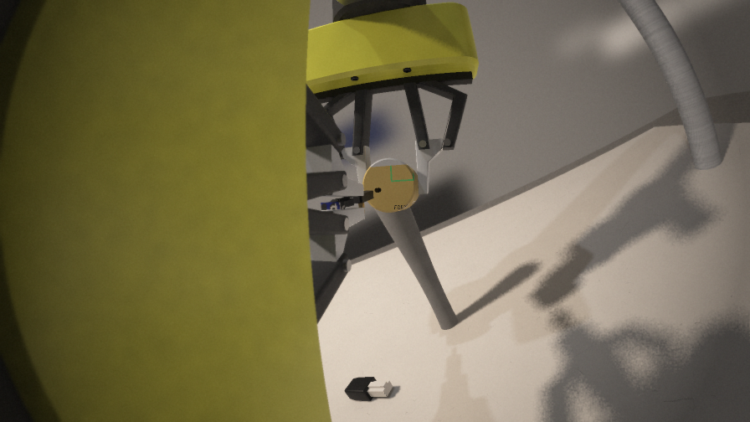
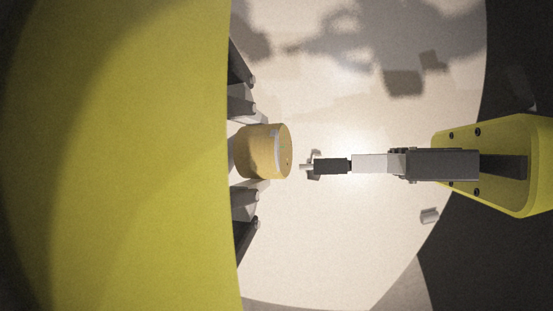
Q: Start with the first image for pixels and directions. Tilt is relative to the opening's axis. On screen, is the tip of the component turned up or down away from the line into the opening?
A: up
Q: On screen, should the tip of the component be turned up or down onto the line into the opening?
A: down
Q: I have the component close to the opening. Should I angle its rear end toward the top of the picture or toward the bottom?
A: Top
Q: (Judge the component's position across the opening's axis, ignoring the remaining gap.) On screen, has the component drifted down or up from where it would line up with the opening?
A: Down
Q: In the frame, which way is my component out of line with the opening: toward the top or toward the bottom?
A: bottom
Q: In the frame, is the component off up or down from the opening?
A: down
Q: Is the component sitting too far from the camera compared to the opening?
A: Yes
